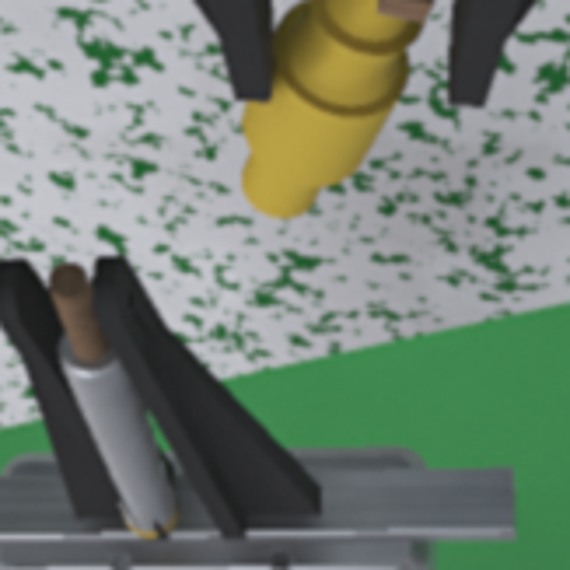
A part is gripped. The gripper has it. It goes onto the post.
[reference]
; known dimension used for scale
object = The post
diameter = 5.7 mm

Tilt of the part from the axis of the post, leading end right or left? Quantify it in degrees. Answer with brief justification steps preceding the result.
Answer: Leading end at (278, 185)
30 mm back along its center line: (343, 52)
If it were straight, that would be at (268, 40)
The difference has a component of 70.5 px right
At about 9.35 px/mm, that's 70.5 / 9.35 = 7.5 mm
Its tail end leans asin(7.5 / 30) = 14° that way, so its leading end points left
Answer: 14° left
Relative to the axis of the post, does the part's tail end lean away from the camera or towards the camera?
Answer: towards
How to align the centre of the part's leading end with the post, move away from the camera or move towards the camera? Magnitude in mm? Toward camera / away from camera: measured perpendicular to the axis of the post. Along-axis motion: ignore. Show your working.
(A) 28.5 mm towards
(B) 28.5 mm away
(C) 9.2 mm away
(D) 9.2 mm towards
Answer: Leading end at (278, 185), post at (67, 279)
Gap along the axis ≈ 29.9 mm
Pushed straight on, it lands at (286, 292)
Its miss has a component of 57.4 px towards the camera
Scale that way ≈ 6.25 px/mm
Offset = 57.4 / 6.25 = 9.2 mm
Answer: C
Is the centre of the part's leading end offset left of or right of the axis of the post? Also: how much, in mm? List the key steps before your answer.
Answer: Leading end at (278, 185), post at (67, 279)
Gap along the axis ≈ 29.9 mm
Pushed straight on, it lands at (286, 292)
Its miss has a component of 210.6 px right
Scale that way ≈ 7.06 px/mm
Offset = 210.6 / 7.06 = 29.8 mm
Answer: 29.8 mm right
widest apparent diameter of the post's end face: 41 px
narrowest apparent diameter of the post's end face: 35 px
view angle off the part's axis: 31°
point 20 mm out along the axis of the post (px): (42, 209)
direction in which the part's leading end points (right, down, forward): [-0.27, 0.36, 0.89]
